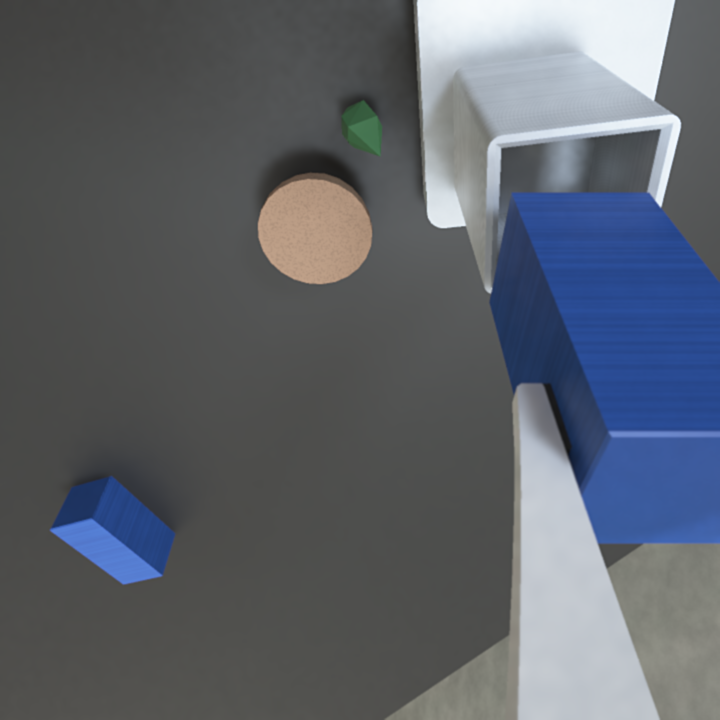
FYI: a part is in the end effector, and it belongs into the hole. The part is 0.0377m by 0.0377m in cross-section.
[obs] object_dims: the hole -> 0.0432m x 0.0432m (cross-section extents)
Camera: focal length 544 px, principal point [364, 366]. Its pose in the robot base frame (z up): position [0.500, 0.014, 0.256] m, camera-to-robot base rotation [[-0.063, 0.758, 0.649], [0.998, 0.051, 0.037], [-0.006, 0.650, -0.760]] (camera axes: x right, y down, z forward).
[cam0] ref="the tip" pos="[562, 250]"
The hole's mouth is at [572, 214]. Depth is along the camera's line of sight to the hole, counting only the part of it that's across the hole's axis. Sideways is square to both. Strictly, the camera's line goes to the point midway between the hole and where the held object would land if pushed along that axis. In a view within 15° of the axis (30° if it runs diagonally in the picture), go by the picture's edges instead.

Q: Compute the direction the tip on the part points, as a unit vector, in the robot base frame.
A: [-0.07, -0.01, -1.00]
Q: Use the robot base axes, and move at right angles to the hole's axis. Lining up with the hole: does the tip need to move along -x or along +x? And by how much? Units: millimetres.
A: -x, 8.1 mm
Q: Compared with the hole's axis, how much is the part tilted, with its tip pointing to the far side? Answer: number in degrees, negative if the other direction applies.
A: -3
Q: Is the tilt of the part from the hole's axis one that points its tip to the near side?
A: yes
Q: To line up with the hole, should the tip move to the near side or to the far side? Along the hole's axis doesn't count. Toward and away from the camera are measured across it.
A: near side
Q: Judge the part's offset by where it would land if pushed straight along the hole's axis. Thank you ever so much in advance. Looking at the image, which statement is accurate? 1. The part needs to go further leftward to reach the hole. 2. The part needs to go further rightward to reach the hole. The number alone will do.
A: 2
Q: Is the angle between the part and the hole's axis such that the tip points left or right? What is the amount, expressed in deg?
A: right, 2°
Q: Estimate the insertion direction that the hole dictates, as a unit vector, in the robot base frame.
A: [0.00, 0.00, -1.00]
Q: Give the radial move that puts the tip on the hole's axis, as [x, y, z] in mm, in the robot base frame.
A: [-8.1, 2.8, 0.0]
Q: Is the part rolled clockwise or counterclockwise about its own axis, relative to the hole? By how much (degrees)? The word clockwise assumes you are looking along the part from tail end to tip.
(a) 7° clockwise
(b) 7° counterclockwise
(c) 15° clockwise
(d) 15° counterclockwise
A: a
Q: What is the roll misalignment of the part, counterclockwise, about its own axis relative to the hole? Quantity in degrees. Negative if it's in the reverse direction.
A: -7
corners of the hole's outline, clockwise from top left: [502, 150], [664, 131], [632, 269], [496, 283]
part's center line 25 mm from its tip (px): [586, 302]
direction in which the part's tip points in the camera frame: [0.00, -0.70, 0.71]
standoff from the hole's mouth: 7.7 mm
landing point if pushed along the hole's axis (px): [555, 238]
